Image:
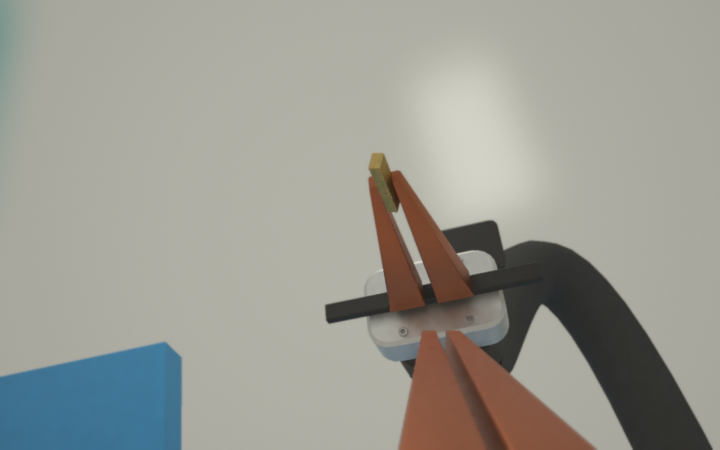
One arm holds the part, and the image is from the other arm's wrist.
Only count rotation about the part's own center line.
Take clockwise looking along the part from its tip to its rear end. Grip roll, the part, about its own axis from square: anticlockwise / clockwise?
Clockwise
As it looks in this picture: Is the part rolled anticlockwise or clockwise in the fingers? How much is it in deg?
18° clockwise
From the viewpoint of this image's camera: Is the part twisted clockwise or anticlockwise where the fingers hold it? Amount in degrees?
18° clockwise
